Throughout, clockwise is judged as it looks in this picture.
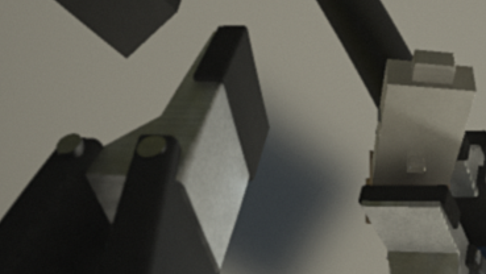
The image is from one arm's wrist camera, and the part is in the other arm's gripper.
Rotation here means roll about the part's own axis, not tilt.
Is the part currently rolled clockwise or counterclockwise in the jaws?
counterclockwise

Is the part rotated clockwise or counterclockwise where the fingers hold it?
counterclockwise
